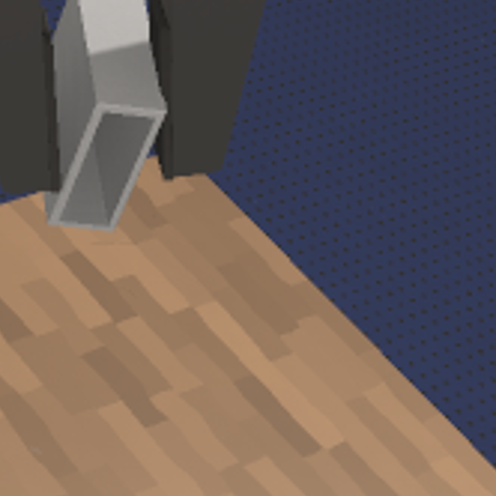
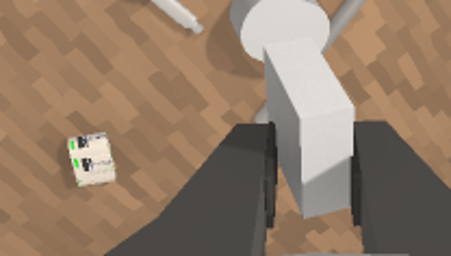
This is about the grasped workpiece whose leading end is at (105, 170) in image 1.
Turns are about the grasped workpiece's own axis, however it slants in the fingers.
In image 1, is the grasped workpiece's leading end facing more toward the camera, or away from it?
toward
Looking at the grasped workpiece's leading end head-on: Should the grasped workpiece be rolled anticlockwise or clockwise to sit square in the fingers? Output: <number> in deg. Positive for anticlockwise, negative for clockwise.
17
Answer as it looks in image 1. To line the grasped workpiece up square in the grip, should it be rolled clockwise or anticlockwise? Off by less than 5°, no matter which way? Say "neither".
anticlockwise
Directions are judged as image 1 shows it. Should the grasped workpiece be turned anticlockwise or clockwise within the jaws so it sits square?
anticlockwise
